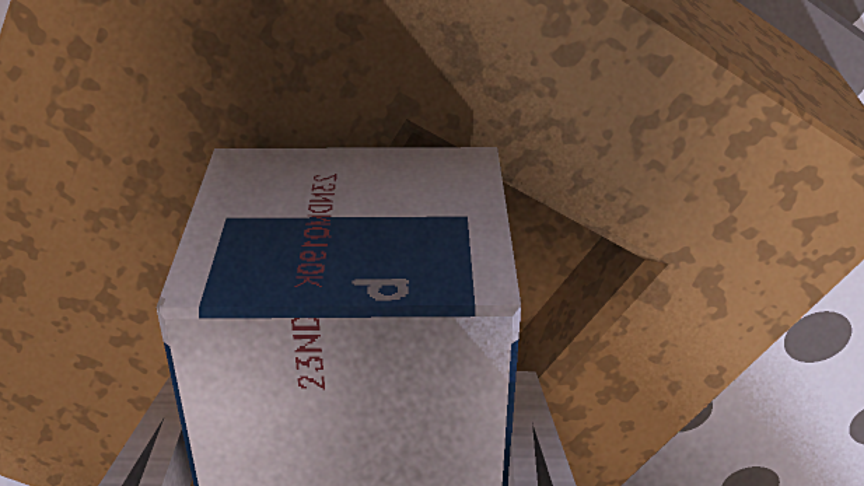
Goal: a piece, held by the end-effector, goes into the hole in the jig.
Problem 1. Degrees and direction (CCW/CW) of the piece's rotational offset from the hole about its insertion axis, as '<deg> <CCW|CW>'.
31 CCW
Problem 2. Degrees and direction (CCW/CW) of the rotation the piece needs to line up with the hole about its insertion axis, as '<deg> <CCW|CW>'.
31 CW
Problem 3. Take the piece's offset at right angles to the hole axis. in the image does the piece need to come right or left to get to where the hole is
right
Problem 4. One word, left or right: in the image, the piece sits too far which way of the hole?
left
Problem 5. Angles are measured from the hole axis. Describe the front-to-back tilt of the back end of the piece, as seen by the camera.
Leaning toward the camera
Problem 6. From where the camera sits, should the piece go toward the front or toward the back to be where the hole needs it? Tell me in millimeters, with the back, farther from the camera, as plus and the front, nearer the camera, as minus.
+8 mm
